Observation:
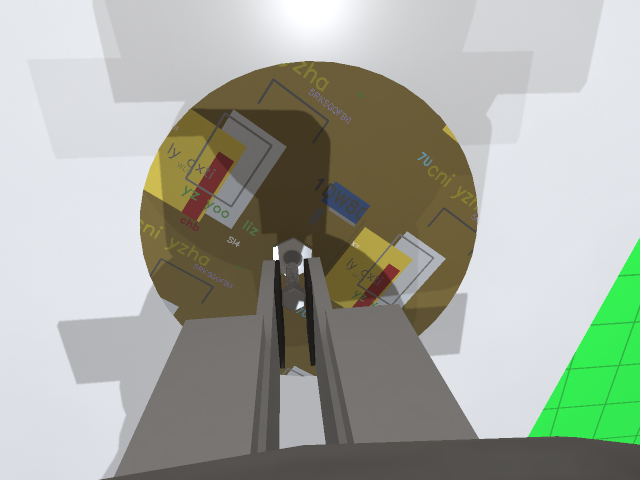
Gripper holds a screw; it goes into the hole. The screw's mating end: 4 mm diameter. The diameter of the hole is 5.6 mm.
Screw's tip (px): (291, 267)
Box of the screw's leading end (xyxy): [285, 261, 298, 273]
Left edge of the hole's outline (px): (283, 259)
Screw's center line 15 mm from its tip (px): (293, 289)
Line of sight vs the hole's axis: 26°
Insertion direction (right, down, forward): [-0.08, -0.37, 0.92]
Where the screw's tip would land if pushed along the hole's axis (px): (291, 262)
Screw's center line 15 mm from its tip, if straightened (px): (292, 291)
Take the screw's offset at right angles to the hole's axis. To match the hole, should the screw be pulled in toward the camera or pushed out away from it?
Pulled in
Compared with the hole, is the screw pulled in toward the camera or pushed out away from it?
Pushed out
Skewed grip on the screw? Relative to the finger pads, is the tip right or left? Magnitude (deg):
0°
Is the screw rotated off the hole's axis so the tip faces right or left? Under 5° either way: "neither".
neither
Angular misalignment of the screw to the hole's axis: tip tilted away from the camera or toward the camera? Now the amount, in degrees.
3° away
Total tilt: 3°
